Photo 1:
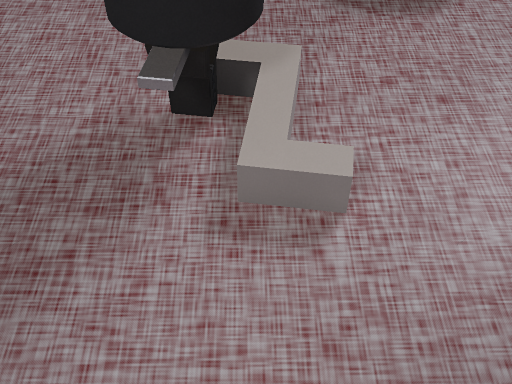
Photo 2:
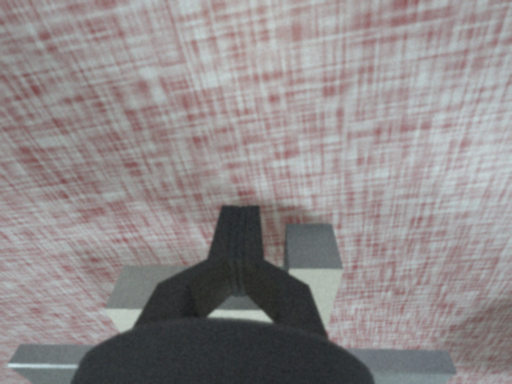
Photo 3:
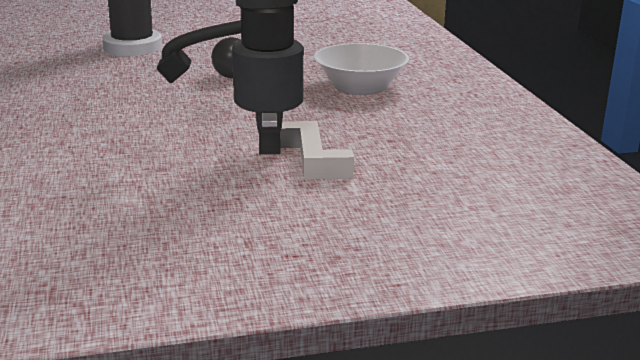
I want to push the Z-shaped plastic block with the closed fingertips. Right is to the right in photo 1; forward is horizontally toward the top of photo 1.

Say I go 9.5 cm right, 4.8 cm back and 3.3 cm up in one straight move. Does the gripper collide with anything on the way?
Yes.
